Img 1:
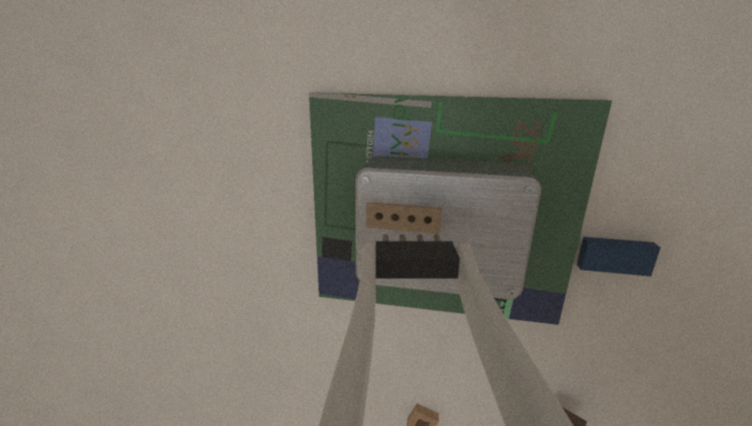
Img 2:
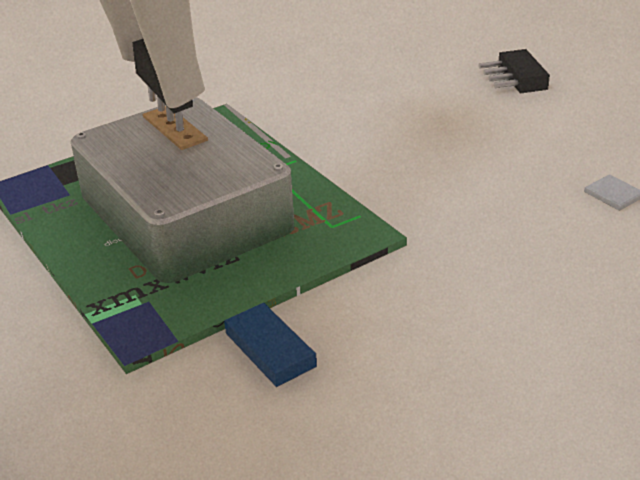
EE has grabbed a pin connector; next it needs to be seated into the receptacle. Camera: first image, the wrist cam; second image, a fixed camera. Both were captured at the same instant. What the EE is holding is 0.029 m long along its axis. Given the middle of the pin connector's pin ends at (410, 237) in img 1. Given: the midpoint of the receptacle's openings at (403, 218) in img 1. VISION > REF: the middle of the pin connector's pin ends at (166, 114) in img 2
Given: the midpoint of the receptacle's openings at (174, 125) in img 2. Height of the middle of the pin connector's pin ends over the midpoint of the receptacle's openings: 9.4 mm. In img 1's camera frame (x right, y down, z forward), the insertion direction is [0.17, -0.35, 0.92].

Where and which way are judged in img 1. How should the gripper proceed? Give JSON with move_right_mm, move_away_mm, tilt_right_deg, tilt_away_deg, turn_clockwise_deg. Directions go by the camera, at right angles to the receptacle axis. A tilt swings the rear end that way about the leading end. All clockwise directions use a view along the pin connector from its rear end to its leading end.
{"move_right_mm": -5.7, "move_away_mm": -4.3, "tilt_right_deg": -10, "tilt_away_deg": 0, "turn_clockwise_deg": 1}
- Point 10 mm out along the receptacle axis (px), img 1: (400, 226)
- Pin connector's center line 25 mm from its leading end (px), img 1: (416, 264)
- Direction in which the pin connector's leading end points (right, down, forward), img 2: [-0.04, 0.71, 0.71]
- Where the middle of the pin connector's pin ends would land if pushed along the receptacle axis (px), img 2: (168, 133)
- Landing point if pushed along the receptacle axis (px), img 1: (412, 229)
